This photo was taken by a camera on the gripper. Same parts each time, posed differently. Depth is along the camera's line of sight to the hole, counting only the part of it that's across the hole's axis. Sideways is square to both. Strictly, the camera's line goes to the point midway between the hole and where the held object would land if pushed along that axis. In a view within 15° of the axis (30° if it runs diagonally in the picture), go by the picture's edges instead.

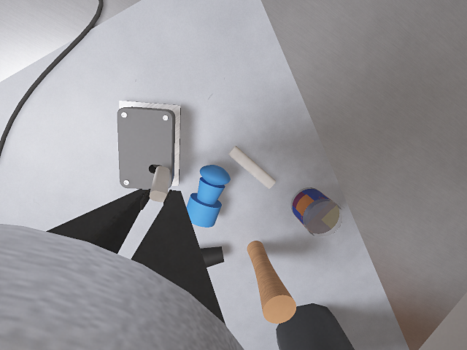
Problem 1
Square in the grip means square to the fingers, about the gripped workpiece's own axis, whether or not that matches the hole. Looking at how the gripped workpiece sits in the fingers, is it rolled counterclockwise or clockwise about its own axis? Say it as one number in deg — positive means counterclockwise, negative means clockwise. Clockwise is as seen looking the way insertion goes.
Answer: -15

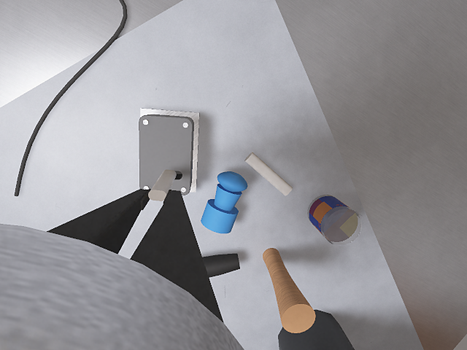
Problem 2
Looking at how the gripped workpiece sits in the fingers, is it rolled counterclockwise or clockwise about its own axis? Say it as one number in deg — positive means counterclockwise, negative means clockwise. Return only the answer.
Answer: -4

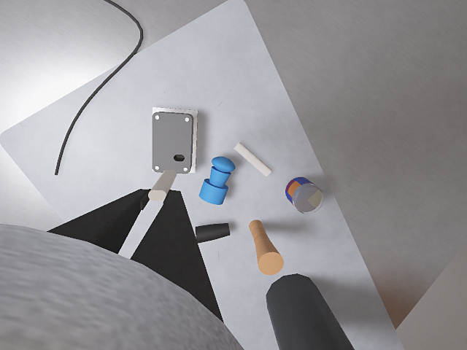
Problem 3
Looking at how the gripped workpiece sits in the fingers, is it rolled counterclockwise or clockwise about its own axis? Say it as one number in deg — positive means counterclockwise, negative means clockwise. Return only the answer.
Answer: 0
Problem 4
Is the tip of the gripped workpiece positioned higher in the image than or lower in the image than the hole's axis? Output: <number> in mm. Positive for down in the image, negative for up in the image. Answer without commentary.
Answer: 0.0

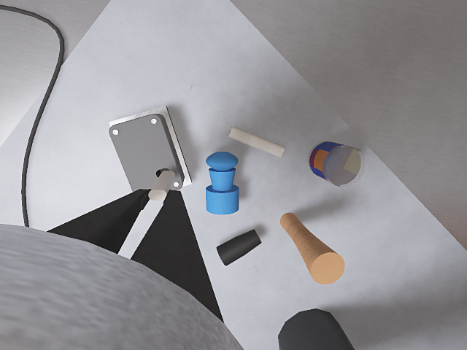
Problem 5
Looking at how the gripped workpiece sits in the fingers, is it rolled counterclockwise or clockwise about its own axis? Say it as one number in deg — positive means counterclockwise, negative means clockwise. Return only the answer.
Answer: +3

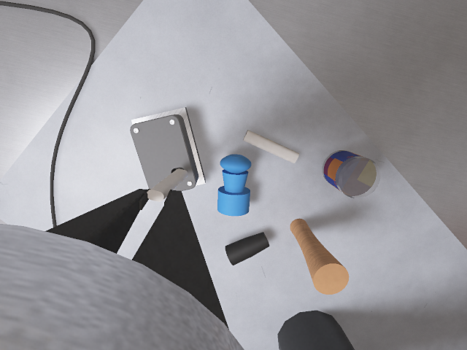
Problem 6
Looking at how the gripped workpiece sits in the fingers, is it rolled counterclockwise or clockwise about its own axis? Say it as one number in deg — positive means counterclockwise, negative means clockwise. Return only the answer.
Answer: -7
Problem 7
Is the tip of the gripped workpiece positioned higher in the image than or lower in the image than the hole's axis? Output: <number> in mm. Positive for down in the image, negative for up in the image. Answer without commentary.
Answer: -1.0

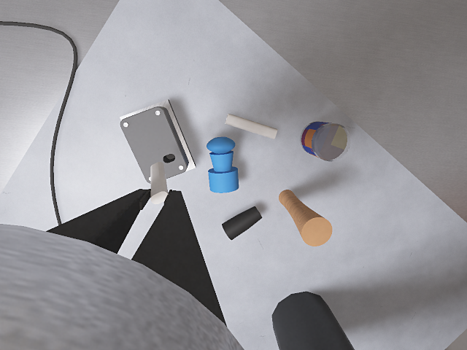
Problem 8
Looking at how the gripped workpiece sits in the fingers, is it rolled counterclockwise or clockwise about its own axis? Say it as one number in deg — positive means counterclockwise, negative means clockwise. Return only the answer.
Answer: +28
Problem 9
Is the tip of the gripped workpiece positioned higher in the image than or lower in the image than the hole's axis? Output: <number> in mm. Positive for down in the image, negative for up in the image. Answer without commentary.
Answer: +0.3

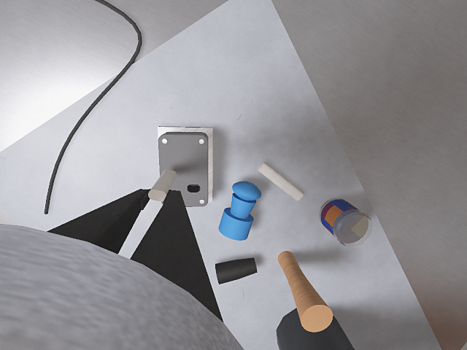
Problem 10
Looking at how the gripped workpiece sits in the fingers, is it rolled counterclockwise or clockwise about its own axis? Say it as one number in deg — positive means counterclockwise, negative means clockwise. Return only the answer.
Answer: -10
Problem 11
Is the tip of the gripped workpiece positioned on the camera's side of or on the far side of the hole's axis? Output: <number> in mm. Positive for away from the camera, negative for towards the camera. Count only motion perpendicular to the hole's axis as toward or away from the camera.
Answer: -8.0

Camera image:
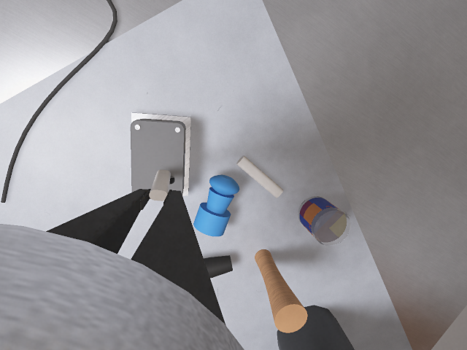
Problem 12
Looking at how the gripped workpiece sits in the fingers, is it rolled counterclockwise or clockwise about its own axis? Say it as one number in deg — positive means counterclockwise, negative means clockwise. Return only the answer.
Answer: -6
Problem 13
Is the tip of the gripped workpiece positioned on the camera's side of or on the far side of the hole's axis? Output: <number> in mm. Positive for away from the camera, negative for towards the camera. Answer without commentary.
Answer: -3.4
